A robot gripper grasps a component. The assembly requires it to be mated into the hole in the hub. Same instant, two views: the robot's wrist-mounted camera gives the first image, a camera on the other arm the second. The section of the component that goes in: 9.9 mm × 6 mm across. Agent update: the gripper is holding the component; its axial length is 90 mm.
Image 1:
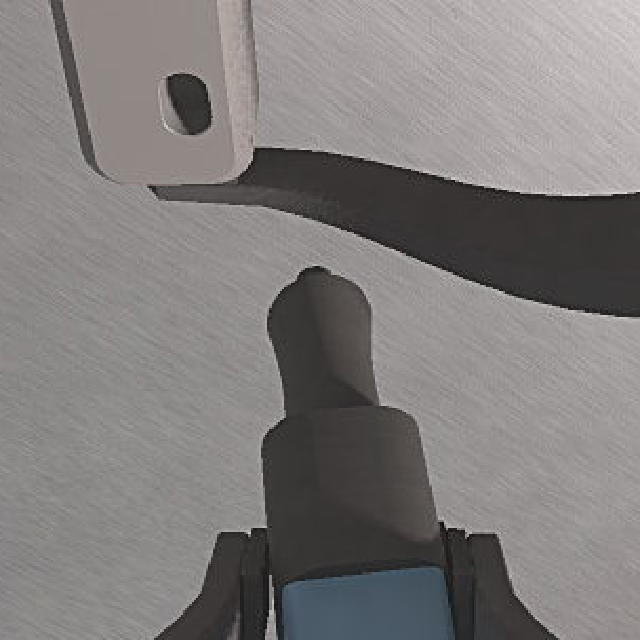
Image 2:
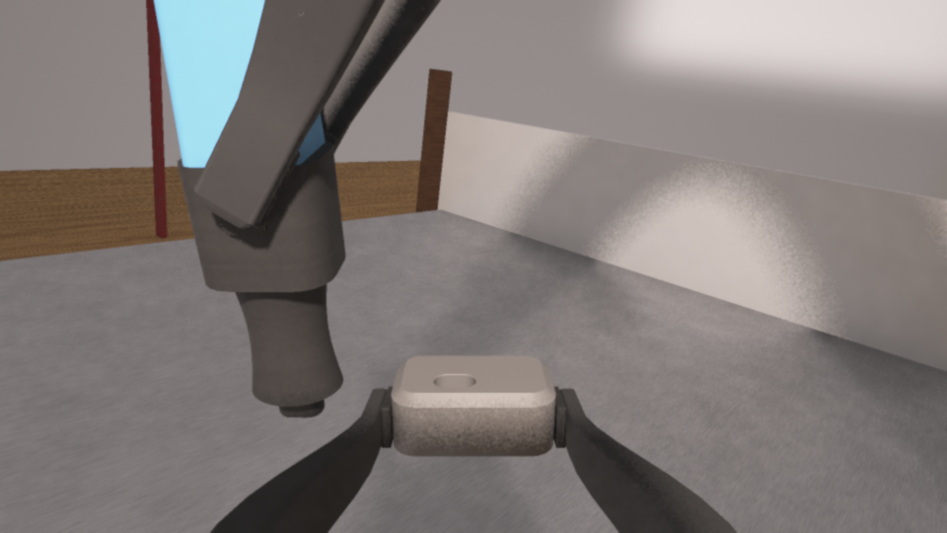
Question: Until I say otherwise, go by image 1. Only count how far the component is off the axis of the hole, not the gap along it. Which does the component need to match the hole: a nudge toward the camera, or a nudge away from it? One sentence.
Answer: It needs a nudge toward the camera.
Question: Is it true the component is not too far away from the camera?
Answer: No
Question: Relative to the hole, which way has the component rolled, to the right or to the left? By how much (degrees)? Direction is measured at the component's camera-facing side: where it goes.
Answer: Right, 2°
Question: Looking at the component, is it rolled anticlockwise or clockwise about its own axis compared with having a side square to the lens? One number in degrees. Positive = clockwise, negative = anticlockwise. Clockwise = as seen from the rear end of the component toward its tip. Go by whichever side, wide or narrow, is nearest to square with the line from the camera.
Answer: 5
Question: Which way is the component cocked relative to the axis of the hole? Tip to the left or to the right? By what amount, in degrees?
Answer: Left, 7°
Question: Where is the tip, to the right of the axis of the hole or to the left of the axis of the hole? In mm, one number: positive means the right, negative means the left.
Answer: 21.3
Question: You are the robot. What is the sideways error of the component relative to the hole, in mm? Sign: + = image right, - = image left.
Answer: +21.3 mm
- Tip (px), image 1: (314, 288)
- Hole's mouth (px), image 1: (185, 105)
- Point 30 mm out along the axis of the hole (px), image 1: (157, 251)
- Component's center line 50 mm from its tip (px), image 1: (355, 569)
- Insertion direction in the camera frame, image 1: [0.00, -0.65, 0.76]
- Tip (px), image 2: (302, 409)
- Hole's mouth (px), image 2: (454, 380)
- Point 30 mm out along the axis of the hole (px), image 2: (453, 265)
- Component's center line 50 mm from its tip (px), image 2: (265, 191)
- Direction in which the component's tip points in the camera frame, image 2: [0.01, 0.90, 0.43]
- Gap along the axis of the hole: 1.8 mm
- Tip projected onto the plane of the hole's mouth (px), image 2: (303, 416)
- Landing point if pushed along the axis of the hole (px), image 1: (315, 280)
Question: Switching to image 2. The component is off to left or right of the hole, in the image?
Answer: Left
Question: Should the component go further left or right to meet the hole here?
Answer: right
